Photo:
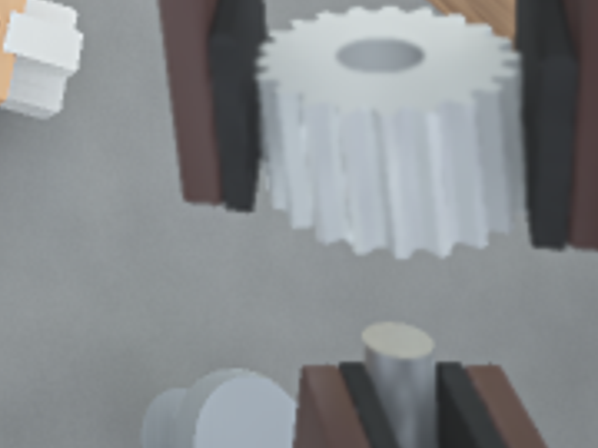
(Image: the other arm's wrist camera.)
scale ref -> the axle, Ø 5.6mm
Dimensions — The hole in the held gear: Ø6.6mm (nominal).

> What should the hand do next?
Tilt the held gear's rear end 3 degrees to the right and 10 degrees away from the viewer, pivoting on its leading end. Move the held gear 3.2 mm away from the viewer. Then slide it straight on.

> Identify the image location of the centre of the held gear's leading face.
(392, 183)

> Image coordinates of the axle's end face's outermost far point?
(397, 323)

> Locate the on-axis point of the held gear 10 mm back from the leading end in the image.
(381, 69)

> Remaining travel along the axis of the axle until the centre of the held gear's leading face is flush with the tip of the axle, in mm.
14.6 mm

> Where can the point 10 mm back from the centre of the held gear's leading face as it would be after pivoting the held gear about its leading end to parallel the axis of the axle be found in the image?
(387, 61)

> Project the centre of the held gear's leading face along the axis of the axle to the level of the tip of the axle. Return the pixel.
(399, 360)

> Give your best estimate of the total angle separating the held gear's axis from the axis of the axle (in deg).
10 degrees
